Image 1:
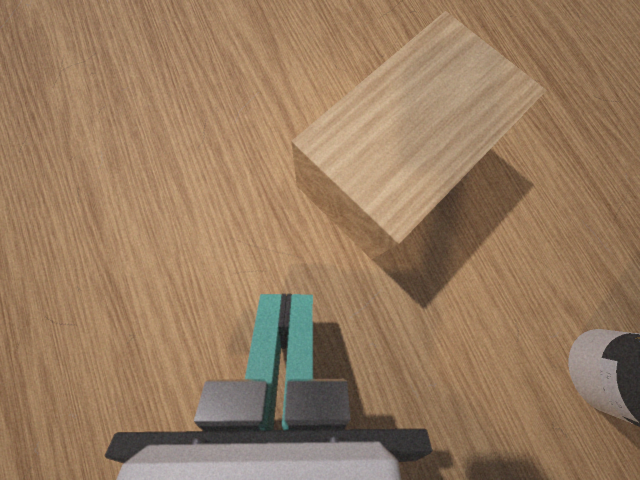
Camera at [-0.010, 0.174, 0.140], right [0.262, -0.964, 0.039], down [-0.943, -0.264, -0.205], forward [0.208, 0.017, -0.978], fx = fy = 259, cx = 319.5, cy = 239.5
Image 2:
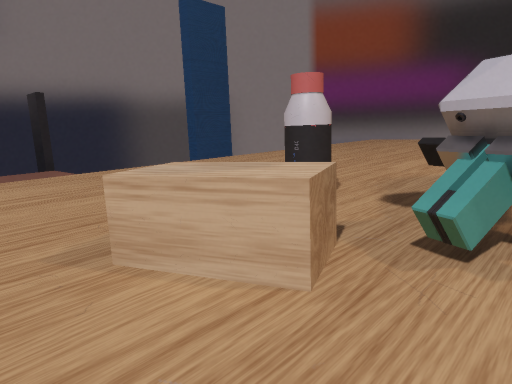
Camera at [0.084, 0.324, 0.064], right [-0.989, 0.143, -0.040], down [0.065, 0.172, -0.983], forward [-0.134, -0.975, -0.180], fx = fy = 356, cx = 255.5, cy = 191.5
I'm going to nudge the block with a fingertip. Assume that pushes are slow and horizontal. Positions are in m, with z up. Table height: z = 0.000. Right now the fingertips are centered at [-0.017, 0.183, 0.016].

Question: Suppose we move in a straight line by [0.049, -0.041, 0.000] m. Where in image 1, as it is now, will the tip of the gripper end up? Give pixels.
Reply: [395, 229]

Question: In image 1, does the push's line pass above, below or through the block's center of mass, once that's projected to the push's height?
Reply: Below it

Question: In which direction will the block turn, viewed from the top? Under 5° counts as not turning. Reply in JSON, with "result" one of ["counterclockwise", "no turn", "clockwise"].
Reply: {"result": "counterclockwise"}

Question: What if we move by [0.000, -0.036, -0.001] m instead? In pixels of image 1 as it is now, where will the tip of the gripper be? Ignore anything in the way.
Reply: [362, 326]
